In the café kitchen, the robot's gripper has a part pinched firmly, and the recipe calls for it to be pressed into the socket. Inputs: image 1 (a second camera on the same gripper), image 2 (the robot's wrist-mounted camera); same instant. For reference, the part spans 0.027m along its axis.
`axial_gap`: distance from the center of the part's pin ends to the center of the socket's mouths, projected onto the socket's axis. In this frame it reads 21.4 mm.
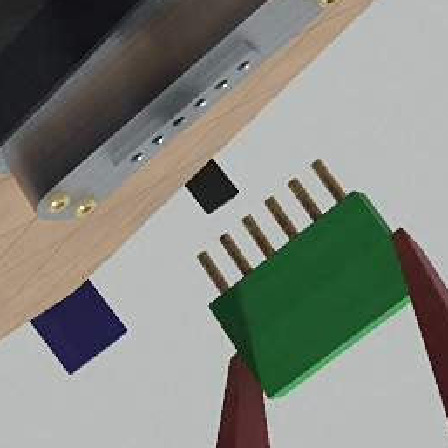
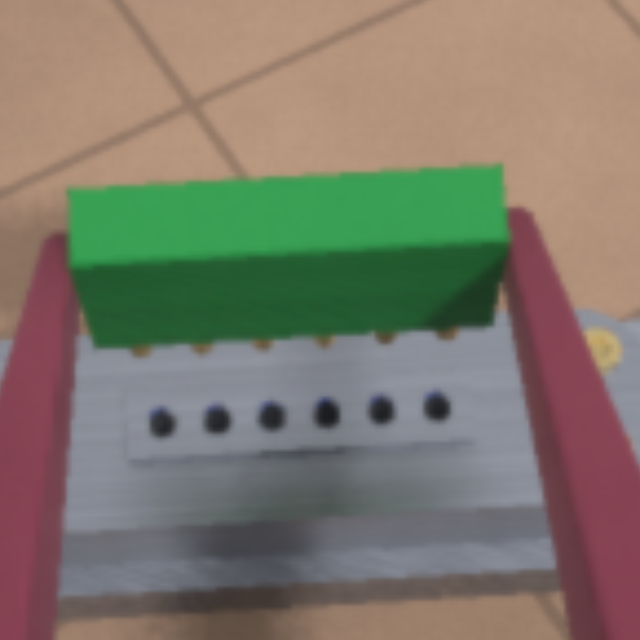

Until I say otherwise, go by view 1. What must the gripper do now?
It's lined up and straight, so guide it straight in.
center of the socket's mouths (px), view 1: (189, 113)
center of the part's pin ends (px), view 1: (257, 209)
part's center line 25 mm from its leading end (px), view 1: (342, 332)
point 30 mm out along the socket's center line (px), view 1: (285, 249)
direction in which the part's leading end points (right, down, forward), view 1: [-0.54, -0.78, 0.33]
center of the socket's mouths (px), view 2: (299, 414)
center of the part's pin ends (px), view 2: (293, 338)
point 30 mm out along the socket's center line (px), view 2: (291, 303)
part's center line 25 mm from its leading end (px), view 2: (287, 225)
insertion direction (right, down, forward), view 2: [0.03, 0.40, 0.92]
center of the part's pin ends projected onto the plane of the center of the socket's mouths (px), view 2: (299, 414)
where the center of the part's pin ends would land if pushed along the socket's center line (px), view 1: (189, 113)

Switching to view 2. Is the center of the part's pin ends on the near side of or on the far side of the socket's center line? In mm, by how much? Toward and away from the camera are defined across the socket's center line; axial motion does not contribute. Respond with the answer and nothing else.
far side, 0.1 mm
